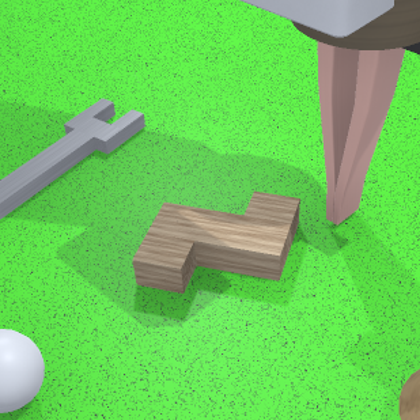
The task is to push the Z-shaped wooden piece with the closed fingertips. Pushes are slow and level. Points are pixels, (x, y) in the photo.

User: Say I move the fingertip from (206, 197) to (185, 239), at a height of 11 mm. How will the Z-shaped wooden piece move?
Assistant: It slides, and turns counterclockwise by about 30° (seen from above).
